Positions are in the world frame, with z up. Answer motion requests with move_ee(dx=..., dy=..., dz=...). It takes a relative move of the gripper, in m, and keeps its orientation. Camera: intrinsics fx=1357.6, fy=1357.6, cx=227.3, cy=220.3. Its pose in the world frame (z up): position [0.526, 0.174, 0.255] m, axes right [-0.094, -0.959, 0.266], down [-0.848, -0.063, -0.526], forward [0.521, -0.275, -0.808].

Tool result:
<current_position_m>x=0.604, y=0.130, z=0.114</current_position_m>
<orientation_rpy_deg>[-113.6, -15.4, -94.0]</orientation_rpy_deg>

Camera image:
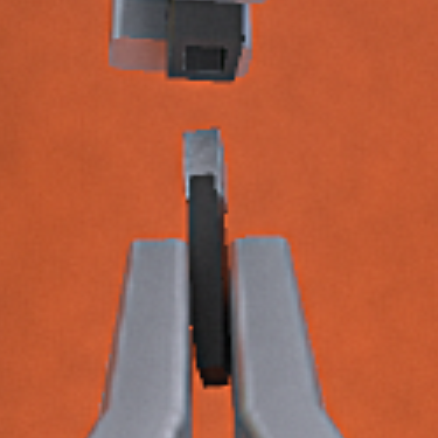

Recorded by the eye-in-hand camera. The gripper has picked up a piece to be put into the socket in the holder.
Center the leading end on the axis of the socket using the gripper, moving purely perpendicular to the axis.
move_ee(dx=0.000, dy=0.000, dz=0.002)

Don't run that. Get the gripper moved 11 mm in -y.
move_ee(dx=0.000, dy=-0.011, dz=0.000)

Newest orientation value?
[-113.6, -15.4, -94.0]
